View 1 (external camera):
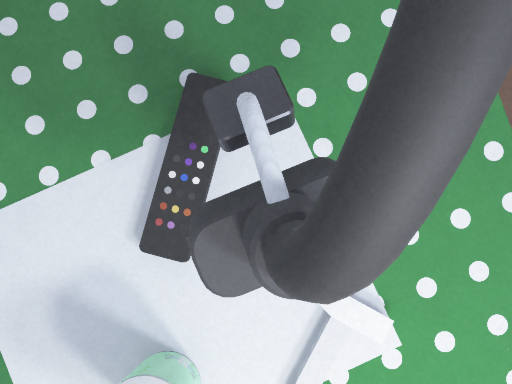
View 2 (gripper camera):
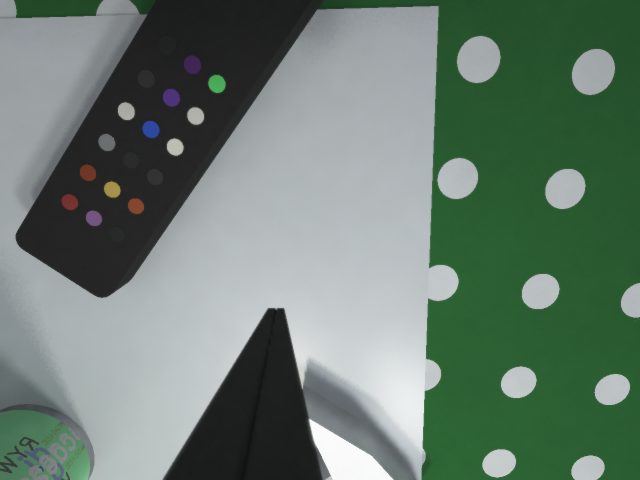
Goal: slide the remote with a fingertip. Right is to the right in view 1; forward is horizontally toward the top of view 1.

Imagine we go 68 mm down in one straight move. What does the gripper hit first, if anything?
Nothing
